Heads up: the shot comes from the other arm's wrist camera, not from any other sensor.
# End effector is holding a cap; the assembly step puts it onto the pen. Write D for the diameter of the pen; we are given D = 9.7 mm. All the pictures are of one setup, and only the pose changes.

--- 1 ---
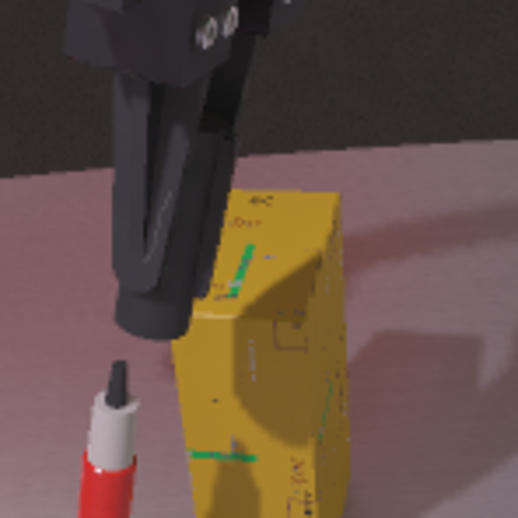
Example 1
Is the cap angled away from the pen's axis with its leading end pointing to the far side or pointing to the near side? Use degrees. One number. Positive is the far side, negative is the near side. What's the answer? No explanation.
-4.9

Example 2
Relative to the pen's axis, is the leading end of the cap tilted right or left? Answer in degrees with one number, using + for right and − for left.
-2.6

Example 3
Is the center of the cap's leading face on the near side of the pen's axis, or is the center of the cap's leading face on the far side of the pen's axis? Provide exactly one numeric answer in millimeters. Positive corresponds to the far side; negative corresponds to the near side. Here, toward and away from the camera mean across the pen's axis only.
-2.1
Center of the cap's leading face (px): [151, 323]

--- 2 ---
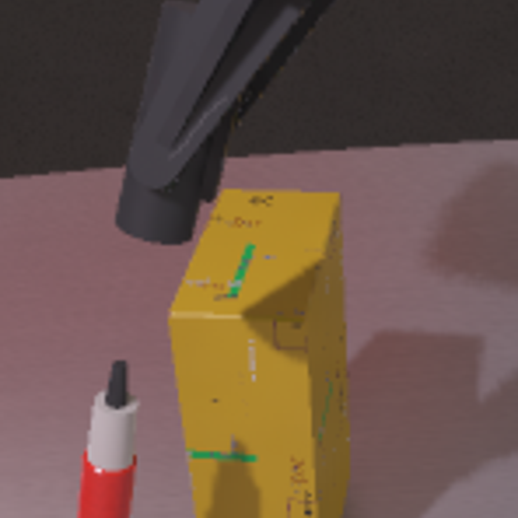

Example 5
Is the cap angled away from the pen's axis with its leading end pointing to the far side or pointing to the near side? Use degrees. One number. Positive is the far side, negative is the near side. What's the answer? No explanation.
-8.8

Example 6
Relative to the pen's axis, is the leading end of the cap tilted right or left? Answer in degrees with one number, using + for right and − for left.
-5.4

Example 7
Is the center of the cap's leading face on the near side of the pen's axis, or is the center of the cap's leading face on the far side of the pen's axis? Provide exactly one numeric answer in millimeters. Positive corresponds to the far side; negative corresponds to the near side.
-2.6
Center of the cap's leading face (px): [153, 230]

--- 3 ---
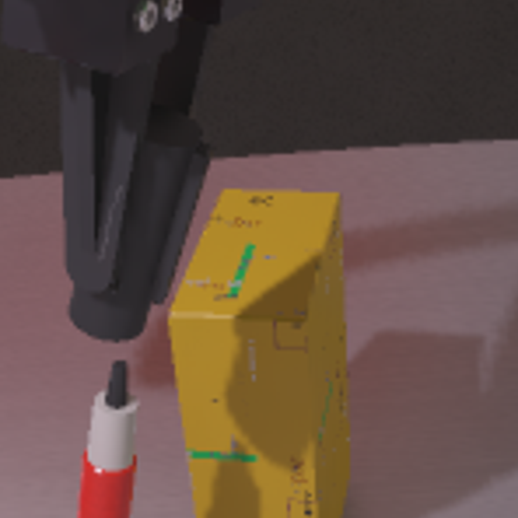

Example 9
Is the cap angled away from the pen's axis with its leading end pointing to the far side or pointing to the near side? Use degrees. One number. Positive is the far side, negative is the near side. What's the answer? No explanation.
4.4

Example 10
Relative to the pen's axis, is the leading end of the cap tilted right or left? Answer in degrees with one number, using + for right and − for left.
-7.6

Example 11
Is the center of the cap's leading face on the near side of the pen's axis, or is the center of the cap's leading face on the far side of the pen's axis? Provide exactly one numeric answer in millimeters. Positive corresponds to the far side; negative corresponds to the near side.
-8.0
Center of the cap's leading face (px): [106, 318]

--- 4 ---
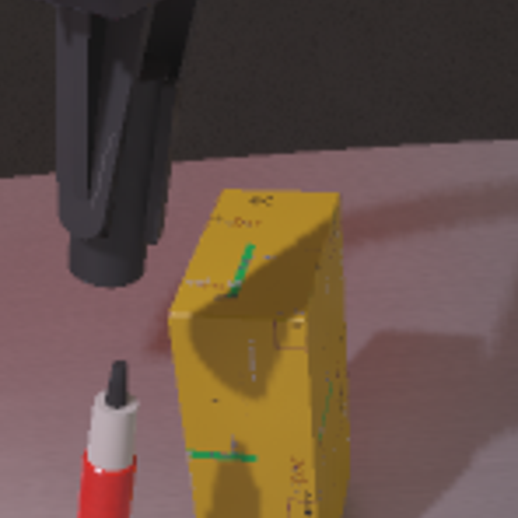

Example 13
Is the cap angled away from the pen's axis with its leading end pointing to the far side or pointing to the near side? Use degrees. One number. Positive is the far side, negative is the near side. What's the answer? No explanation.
2.5

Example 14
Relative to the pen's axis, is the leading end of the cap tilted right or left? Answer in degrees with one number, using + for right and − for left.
0.3

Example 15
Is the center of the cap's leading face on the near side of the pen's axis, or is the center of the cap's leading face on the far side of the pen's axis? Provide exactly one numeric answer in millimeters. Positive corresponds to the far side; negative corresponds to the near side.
0.2
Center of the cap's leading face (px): [106, 267]
